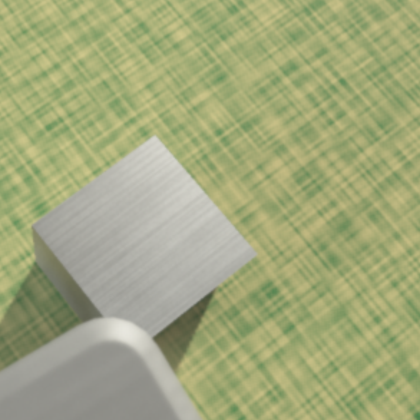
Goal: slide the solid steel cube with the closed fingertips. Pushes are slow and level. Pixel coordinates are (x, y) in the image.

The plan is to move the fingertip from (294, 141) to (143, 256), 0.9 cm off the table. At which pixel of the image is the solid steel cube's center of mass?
(134, 258)

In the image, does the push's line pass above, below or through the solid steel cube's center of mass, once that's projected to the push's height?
Through it

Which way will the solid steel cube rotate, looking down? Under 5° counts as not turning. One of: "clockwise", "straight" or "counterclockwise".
straight
